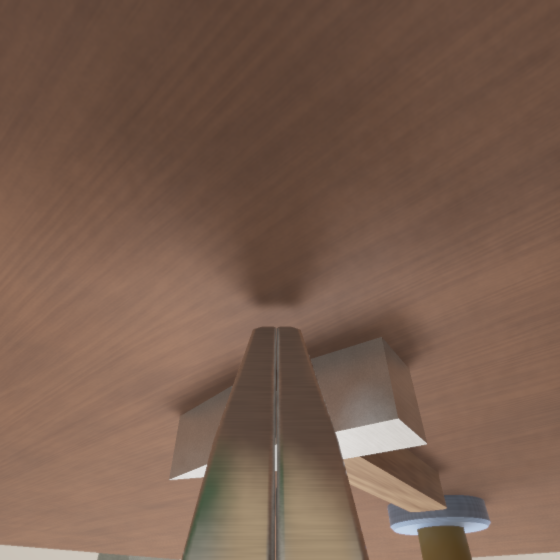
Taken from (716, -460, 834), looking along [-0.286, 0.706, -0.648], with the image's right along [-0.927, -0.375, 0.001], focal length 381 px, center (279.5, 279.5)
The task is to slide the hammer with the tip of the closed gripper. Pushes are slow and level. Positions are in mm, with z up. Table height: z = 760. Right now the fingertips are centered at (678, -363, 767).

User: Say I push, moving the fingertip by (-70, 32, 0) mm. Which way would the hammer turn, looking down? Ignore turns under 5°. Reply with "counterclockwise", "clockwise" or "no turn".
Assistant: clockwise

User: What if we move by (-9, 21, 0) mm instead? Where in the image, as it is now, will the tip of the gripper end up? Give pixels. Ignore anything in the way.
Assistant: (277, 363)

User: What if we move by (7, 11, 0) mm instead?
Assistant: (244, 342)

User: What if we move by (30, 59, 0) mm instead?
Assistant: (155, 387)

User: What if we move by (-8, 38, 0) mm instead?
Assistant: (260, 381)
